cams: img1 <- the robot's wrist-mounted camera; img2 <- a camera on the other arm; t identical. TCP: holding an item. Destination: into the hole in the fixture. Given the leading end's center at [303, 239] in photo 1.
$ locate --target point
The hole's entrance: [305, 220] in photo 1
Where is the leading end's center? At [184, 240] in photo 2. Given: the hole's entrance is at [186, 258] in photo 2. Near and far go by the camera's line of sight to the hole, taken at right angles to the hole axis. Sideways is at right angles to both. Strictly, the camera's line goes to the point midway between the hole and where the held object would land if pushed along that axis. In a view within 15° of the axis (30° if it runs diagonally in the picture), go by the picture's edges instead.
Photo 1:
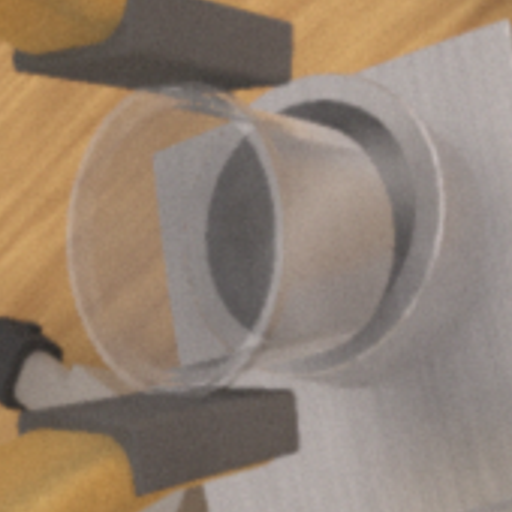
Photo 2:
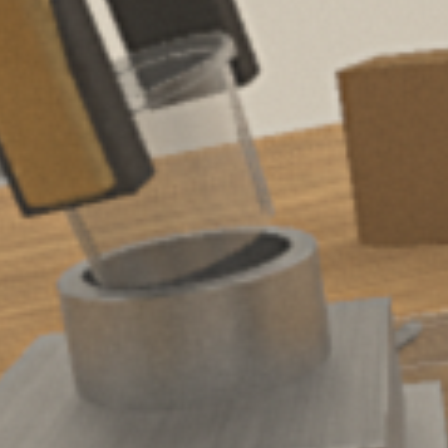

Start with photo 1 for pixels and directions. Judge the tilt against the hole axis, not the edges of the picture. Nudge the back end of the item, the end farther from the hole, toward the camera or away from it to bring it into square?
Toward the camera
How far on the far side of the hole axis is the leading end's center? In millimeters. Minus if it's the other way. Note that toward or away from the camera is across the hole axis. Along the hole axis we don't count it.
-2.9
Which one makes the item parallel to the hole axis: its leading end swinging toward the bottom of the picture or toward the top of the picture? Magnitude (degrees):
Down, 14°
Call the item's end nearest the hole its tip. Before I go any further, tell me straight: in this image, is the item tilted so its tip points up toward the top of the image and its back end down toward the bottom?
Yes
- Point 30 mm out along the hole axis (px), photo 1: [180, 158]
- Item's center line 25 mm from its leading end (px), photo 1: [172, 239]
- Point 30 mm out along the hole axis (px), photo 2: [155, 61]
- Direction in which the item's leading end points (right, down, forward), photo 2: [0.34, 0.90, 0.27]
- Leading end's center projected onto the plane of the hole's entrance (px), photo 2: [188, 263]
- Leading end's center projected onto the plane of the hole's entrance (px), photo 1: [315, 244]
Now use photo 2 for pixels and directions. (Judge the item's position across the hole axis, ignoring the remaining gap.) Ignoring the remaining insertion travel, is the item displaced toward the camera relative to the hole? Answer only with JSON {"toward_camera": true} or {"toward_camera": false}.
{"toward_camera": true}
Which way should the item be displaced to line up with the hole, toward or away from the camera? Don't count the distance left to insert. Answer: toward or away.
away
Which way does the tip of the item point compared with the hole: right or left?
Right
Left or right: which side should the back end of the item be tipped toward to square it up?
Right
